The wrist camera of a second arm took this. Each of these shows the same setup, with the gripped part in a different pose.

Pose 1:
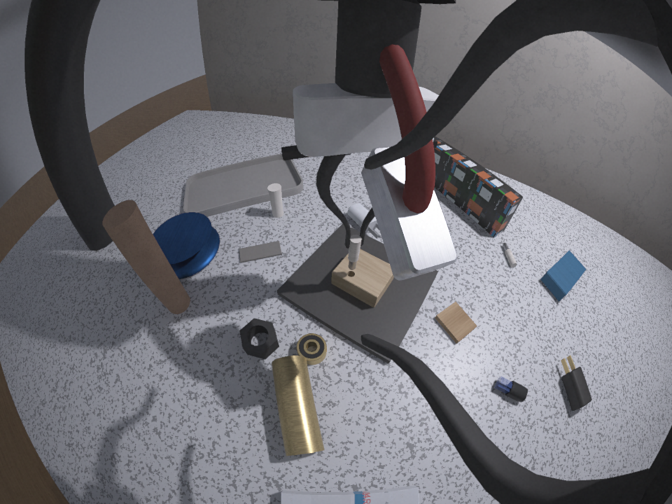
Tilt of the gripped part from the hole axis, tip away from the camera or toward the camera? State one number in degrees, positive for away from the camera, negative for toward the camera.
0
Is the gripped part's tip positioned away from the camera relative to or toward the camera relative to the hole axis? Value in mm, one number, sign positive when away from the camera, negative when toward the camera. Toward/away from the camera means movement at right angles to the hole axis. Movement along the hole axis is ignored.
0.0

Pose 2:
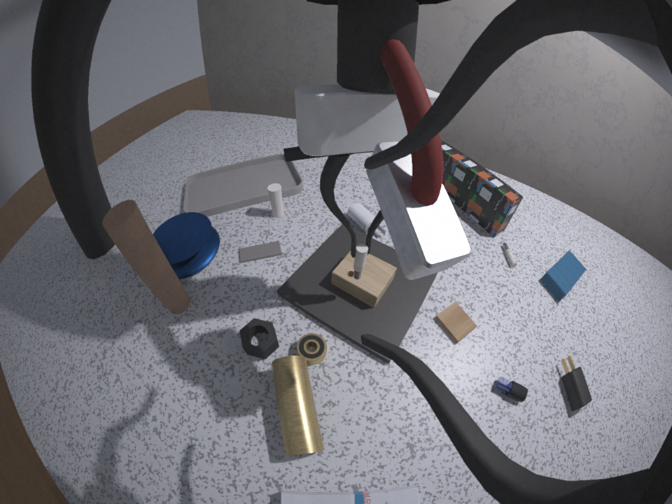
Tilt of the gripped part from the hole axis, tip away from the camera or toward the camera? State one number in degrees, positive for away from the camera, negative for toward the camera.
0
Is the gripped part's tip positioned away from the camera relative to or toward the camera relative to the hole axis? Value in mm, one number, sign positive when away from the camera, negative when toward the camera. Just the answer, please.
-10.9

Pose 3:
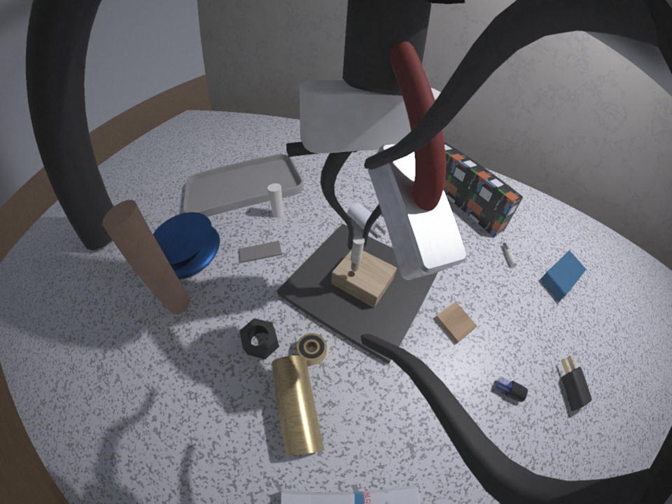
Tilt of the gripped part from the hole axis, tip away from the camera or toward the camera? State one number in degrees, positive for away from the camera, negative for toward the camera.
0
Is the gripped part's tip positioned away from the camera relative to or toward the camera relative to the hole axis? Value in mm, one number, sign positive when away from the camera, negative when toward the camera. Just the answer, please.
-3.1

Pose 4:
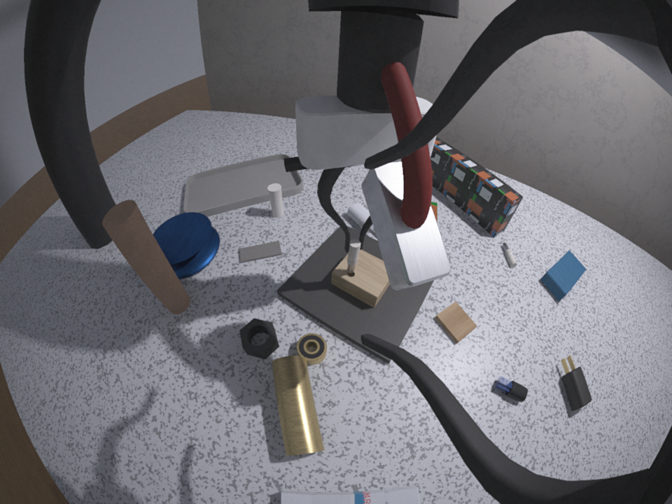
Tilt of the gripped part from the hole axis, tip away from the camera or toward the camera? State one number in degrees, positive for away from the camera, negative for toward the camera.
0
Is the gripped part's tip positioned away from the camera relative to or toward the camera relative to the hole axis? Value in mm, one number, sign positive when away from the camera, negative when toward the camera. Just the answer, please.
2.2

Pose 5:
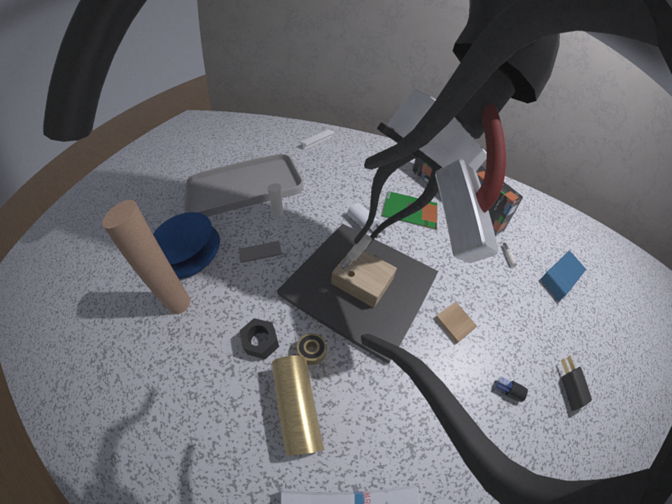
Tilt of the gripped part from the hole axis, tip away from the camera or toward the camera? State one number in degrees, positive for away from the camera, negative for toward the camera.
-17
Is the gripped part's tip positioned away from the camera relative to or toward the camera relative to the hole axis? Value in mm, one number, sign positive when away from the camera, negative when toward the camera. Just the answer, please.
0.8
